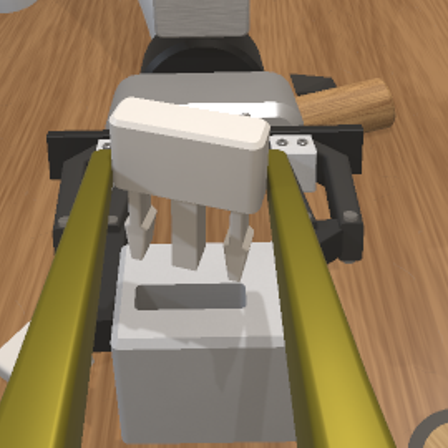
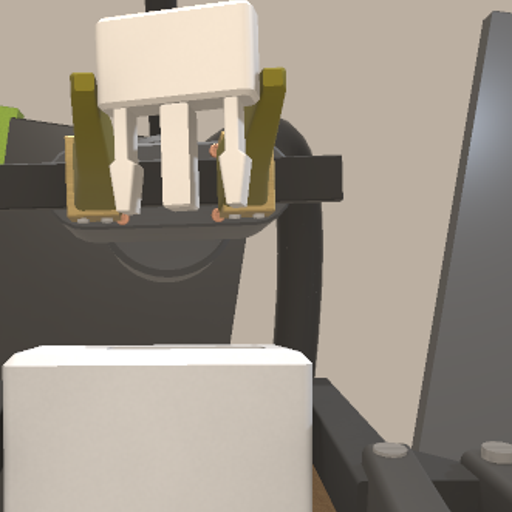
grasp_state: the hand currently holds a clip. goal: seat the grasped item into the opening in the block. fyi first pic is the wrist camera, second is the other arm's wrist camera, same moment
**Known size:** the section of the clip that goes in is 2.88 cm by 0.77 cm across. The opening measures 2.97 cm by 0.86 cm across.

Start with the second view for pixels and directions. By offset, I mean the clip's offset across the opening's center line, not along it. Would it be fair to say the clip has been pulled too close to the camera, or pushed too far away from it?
pushed
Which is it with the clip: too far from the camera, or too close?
Too far from the camera, 13.7 mm.
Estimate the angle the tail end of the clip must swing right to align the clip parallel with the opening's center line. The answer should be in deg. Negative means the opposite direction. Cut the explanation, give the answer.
1
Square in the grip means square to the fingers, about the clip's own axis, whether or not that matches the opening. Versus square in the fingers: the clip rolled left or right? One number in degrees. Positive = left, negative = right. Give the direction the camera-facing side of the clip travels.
16
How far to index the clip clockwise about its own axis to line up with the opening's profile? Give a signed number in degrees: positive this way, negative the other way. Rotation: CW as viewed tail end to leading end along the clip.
-16
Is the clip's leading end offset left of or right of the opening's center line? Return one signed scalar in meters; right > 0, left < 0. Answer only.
-0.0008
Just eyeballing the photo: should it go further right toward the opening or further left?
It should go further right.
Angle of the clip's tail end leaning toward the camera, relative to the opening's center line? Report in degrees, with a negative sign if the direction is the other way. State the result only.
0
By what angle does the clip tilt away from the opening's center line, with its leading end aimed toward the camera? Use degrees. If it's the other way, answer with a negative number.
0
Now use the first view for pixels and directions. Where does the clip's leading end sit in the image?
[189, 258]
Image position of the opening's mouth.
[190, 296]
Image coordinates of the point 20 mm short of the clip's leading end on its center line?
[188, 191]
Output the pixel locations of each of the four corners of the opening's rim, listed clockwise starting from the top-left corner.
[135, 284], [245, 282], [247, 308], [133, 310]
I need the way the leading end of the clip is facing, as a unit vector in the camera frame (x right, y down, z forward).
[0.00, 0.87, 0.50]
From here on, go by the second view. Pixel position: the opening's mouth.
[186, 347]
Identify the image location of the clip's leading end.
[181, 209]
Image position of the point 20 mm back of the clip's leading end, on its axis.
[178, 111]
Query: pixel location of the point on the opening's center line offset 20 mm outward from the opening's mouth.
[185, 242]
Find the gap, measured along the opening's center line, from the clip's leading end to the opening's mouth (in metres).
0.0280 m
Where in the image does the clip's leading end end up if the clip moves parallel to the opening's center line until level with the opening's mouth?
[182, 344]
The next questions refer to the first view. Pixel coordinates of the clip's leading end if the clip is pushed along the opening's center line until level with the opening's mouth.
[191, 339]
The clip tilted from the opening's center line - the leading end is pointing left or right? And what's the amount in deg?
Left, 1 degree
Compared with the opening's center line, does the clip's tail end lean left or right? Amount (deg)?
Right, 1 degree
